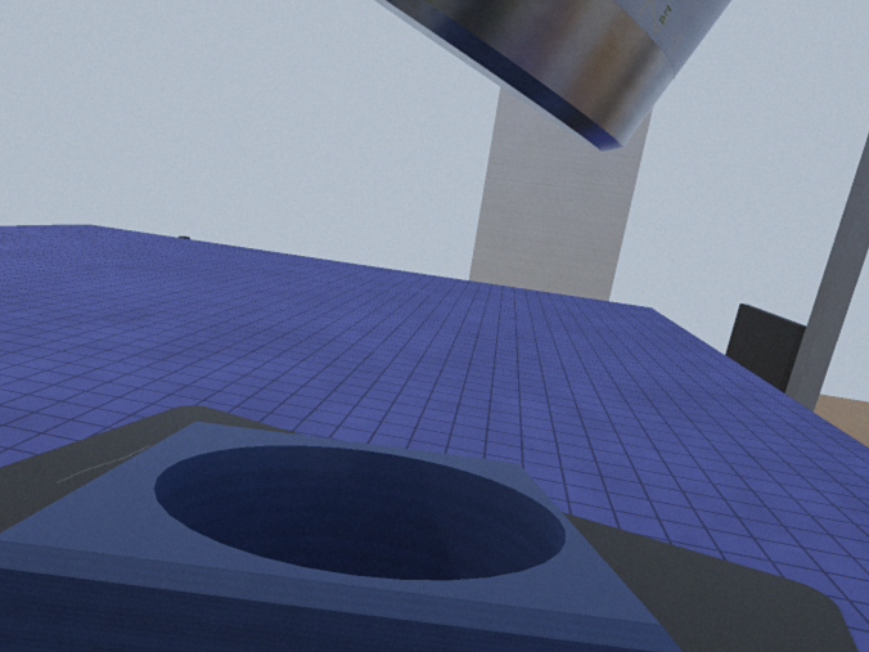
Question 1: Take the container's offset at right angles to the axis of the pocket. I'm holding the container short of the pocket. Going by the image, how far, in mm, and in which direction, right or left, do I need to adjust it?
4.3 mm, left
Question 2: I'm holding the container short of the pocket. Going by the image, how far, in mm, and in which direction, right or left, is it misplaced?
4.3 mm, right
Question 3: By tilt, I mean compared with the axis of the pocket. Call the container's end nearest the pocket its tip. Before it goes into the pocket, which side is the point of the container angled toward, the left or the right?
It's angled toward the left.
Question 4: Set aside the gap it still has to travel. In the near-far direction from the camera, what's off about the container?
It's too near the camera.
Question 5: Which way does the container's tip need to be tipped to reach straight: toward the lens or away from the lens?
Toward the lens, by 21°.
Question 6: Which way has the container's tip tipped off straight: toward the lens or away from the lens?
Away from the lens, by 21°.
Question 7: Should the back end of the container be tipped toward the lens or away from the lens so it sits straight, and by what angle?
Away from the lens, 21°
